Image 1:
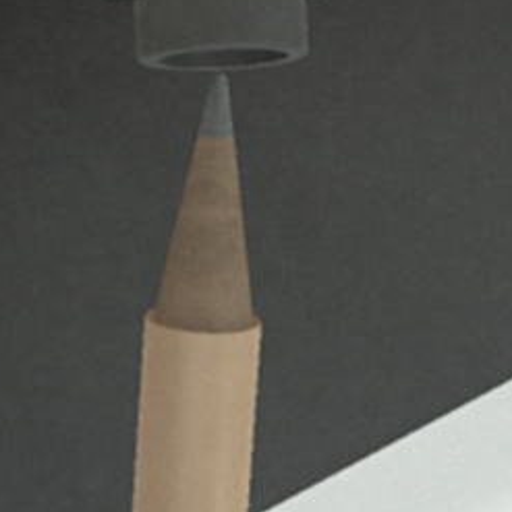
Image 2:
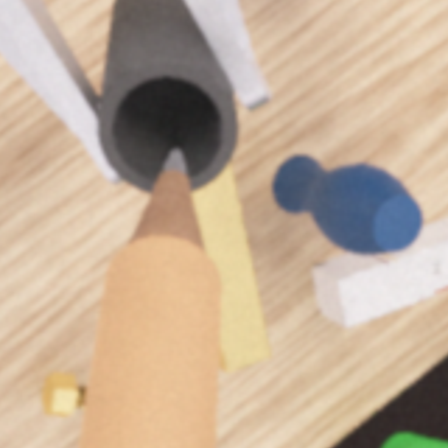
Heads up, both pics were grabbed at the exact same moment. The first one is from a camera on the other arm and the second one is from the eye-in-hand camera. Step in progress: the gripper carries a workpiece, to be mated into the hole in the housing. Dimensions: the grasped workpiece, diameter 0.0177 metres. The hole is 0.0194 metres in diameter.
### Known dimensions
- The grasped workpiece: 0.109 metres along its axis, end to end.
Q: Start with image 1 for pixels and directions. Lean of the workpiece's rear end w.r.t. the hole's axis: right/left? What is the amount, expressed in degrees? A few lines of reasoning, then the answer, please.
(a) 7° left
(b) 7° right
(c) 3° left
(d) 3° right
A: Leading end at (220, 74)
50 mm back along its center line: (198, 396)
If it were straight, that would be at (237, 404)
The difference has a component of 39.4 px left
At about 6.56 px/mm, that's 39.4 / 6.56 = 6.0 mm
Its rear end leans asin(6.0 / 50) = 7° that way, so its leading end points right
Answer: a
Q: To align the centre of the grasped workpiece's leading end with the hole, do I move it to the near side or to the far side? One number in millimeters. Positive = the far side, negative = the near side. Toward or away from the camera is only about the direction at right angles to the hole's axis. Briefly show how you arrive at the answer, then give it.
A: Image 1: leading end at (220, 74), hole at (223, 59)
Image 2: leading end at (176, 154), hole at (167, 131)
Let g be the gap along the axis, d the offset away from image 1's camera, and s the offset to the right in image 1
s ≈ -0.6 mm
In image 1 it looks 2.3 mm out along the axis: 0.99 g + 0.14 d = 2.3
In image 2 it looks 3.9 mm out along the axis: 0.37 g + 0.79 d - 0.48 s = 3.9
Solving: g = 1.8 mm, d = 3.7 mm
Answer: -3.7
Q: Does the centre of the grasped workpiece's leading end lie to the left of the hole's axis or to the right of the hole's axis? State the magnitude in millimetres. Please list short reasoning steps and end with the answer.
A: Leading end at (220, 74), hole at (223, 59)
Gap along the axis ≈ 1.7 mm
Pushed straight in, it lands at (219, 62)
Its miss has a component of 3.7 px left
Scale that way ≈ 6.72 px/mm
Offset = 3.7 / 6.72 = 0.6 mm
Answer: 0.6 mm left
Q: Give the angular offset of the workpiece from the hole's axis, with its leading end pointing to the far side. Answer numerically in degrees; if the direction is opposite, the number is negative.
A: -5
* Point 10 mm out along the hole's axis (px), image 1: (226, 126)
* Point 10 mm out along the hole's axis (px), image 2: (167, 154)
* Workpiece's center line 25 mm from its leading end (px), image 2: (168, 237)
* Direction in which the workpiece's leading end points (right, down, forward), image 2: [0.02, -0.71, 0.70]
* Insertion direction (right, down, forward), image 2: [-0.04, -0.61, 0.79]
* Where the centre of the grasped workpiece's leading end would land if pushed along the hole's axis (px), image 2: (176, 150)
